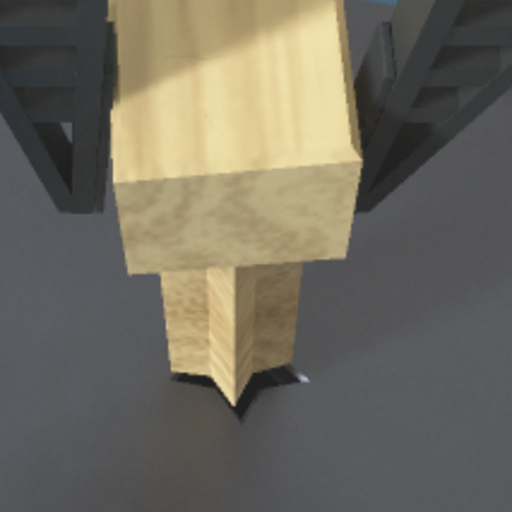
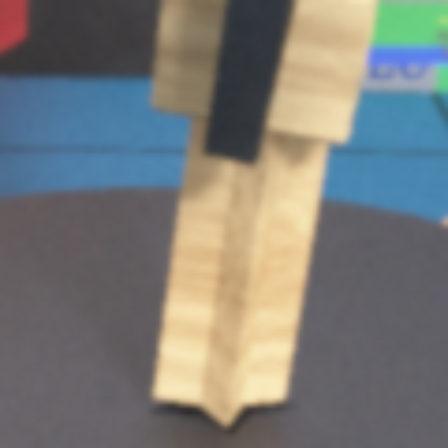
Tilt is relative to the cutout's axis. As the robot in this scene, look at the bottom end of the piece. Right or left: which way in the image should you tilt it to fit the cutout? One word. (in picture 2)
right
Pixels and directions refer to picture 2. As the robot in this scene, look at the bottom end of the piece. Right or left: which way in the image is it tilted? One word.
left
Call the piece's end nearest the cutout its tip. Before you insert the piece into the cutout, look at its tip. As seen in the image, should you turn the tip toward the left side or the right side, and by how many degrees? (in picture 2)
The right side, 6 degrees
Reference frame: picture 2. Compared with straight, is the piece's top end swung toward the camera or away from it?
The top end is swung toward the camera.
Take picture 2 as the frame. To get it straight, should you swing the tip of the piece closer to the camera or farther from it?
closer
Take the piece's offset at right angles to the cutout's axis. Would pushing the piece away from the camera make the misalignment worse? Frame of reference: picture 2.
No
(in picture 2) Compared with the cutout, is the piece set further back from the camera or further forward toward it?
Further forward
